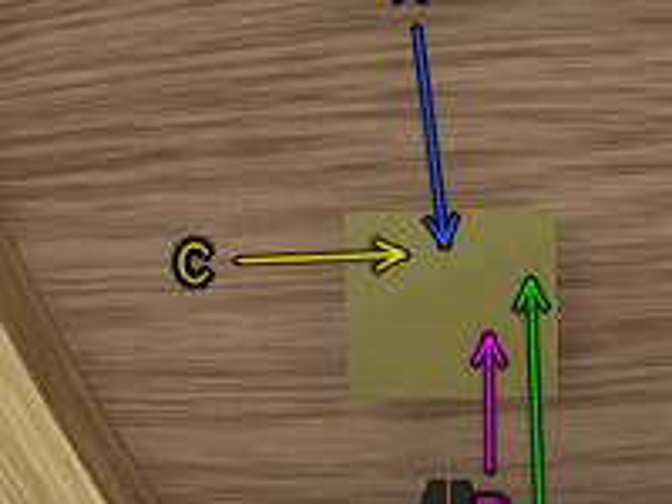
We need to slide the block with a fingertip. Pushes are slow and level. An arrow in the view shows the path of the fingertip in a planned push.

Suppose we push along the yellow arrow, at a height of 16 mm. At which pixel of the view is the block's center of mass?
(451, 299)

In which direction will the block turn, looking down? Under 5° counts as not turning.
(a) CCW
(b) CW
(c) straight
b
